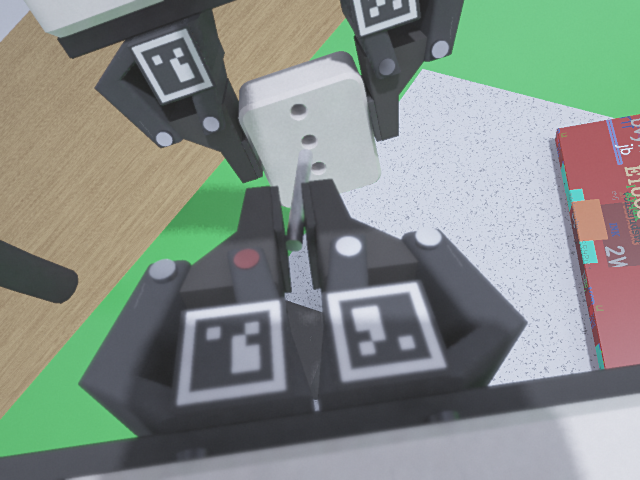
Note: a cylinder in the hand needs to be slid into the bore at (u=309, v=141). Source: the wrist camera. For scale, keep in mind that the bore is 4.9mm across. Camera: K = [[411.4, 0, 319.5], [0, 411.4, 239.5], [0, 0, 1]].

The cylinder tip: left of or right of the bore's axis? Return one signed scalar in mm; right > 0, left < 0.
-1.7
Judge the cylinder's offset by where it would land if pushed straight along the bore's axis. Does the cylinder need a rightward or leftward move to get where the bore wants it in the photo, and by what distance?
Rightward, 1.7 mm
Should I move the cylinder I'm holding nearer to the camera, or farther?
I should move it farther.
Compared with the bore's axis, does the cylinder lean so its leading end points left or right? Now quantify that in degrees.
Right, 10.6 deg
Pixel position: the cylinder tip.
x=305, y=154
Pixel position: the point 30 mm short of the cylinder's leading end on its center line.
x=296, y=227
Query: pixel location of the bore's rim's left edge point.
x=301, y=143
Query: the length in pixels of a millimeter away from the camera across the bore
2.6
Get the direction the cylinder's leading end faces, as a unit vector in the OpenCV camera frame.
[0.06, -0.74, 0.67]
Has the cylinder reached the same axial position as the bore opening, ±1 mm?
No
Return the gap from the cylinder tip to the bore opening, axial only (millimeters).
12.3 mm
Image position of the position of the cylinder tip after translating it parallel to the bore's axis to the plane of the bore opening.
x=301, y=131
